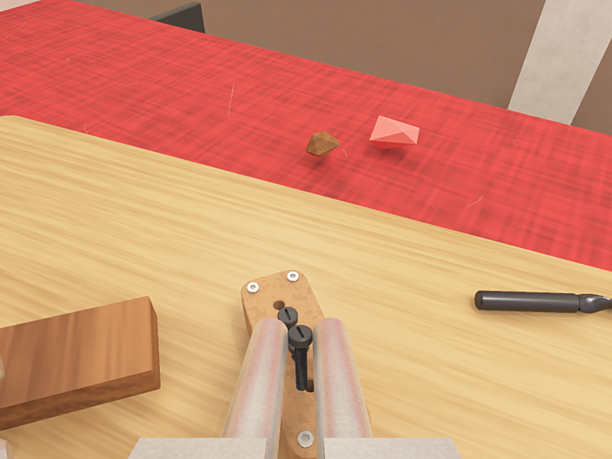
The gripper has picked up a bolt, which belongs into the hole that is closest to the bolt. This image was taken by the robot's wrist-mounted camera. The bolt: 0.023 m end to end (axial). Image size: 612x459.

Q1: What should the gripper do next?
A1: Tilt the bolt's back end 16 degrees toward the camera, pivoting on its tip. Move the bolt 2.9 mm right and 2.7 mm away from the camera. Then guide it straight in.
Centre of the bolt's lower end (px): (301, 386)
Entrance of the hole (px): (310, 385)
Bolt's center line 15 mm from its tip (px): (300, 352)
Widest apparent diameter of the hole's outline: 14 px
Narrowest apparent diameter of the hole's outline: 13 px
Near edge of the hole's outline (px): (310, 391)
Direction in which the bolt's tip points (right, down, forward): [0.02, 0.88, 0.47]
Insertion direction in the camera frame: [0.00, 0.72, 0.69]
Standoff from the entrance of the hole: 4.3 mm
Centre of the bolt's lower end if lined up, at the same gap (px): (310, 378)
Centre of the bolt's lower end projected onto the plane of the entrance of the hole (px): (301, 392)
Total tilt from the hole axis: 16 degrees
